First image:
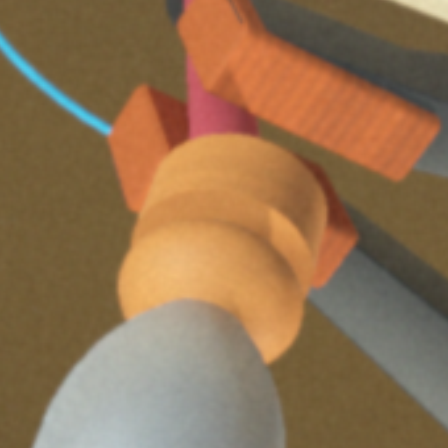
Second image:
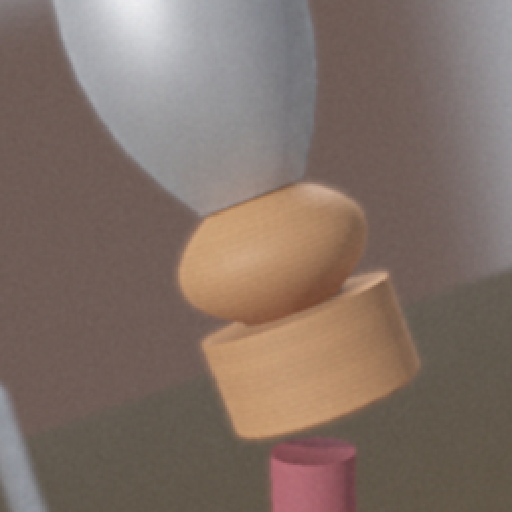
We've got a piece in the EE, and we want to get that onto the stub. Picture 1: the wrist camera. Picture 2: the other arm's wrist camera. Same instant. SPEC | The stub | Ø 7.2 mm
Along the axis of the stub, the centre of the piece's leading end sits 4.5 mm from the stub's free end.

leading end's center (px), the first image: (238, 202)
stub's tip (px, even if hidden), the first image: (229, 194)
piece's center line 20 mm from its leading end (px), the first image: (192, 353)
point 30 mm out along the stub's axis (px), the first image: (244, 359)
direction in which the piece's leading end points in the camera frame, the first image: [0.28, -0.65, 0.71]
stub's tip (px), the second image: (313, 451)
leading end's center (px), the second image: (328, 400)
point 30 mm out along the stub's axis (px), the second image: (302, 87)
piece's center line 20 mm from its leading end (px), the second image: (243, 173)
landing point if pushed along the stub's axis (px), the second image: (330, 450)
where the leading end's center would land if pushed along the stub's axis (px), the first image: (236, 182)
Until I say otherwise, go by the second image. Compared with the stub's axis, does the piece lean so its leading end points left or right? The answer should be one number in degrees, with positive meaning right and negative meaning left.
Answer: +19
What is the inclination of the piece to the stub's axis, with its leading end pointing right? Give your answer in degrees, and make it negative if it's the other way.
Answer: +19
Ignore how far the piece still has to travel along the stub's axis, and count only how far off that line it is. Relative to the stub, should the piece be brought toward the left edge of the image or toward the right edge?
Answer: It should be brought toward the left edge.
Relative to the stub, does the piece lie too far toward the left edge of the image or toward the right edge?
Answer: It lies too far toward the right edge.
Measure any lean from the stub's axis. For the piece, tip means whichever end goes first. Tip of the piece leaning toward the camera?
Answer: Yes
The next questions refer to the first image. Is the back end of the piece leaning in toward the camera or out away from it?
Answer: away
